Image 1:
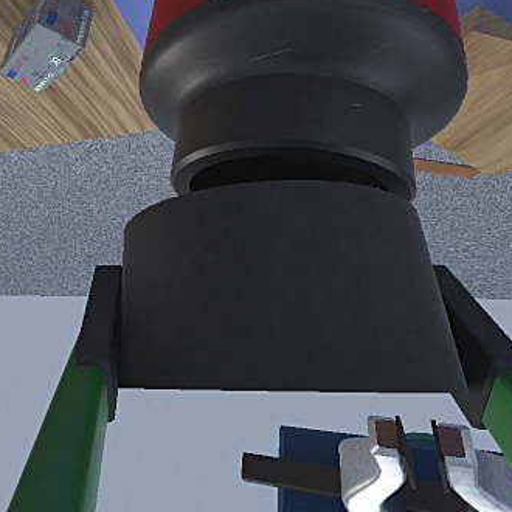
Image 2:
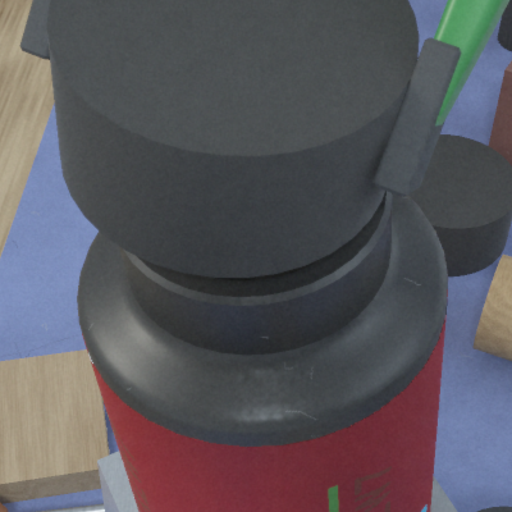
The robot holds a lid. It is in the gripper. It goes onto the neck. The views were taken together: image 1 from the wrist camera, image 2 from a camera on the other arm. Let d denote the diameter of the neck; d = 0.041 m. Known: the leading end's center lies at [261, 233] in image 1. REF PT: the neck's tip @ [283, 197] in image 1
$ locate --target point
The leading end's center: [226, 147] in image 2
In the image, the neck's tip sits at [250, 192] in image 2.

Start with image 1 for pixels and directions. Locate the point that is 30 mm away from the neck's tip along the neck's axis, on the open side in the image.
[278, 387]
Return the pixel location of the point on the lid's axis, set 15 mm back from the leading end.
[272, 329]
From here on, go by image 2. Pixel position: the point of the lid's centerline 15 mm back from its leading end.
[231, 69]
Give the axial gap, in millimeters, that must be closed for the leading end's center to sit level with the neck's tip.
7.3 mm
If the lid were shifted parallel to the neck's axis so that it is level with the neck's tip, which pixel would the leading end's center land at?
[231, 183]
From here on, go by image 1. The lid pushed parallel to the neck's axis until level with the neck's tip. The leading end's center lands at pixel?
[263, 194]
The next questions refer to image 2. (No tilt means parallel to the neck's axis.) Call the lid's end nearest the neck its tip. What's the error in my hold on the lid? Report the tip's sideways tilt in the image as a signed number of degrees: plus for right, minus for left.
-8°
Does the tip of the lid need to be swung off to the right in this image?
Yes.
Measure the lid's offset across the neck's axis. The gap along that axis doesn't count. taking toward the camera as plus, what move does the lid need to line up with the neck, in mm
+2.3 mm
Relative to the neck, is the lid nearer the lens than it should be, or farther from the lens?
Farther
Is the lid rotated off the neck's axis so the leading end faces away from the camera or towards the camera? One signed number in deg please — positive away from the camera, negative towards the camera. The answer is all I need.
+4
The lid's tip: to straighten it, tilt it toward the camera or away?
Toward, by 4°.
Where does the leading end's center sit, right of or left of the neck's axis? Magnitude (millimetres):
left, 2.8 mm
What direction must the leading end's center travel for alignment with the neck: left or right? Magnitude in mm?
right, 2.8 mm
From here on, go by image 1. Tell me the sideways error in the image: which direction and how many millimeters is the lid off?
Left, 3.4 mm
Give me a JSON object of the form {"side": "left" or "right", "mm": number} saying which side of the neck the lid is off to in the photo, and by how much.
{"side": "left", "mm": 3.4}
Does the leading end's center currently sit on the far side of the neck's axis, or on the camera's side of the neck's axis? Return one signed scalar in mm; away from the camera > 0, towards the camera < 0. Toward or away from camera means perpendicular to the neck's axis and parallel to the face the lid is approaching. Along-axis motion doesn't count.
-1.1
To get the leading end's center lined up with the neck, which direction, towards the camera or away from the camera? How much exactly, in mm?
away, 1.1 mm
